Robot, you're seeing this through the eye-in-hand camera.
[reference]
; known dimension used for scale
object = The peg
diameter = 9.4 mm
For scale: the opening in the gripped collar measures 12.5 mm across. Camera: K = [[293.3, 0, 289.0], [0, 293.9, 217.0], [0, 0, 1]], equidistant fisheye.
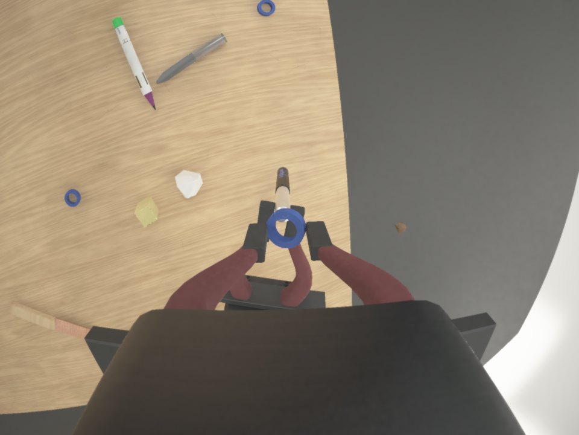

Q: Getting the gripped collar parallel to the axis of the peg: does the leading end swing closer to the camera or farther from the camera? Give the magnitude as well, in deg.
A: 2.8° farther
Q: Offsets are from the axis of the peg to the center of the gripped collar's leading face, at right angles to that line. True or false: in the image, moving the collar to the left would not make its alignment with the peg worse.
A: True
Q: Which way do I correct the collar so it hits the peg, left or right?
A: left
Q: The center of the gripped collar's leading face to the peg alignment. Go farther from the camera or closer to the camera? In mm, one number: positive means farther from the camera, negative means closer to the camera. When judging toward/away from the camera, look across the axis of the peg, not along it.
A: -1.4
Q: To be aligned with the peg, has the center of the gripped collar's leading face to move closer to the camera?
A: yes
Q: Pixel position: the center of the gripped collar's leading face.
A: [287, 226]
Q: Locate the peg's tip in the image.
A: [282, 215]
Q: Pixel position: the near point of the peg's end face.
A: [282, 209]
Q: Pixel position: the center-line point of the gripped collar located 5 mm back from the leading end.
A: [285, 229]
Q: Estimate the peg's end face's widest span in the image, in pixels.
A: 12
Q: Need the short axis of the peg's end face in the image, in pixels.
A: 11
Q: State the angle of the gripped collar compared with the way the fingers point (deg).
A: 14.6
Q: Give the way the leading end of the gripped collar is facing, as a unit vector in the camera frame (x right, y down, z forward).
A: [0.23, -0.36, 0.90]
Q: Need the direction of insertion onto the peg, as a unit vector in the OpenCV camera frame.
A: [-0.02, -0.32, 0.95]
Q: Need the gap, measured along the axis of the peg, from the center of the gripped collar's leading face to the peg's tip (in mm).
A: 13.5
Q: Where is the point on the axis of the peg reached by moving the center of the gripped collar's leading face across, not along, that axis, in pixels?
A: [282, 223]
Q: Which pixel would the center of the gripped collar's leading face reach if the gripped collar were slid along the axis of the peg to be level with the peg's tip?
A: [287, 217]
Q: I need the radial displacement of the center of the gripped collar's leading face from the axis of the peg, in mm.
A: 2.9
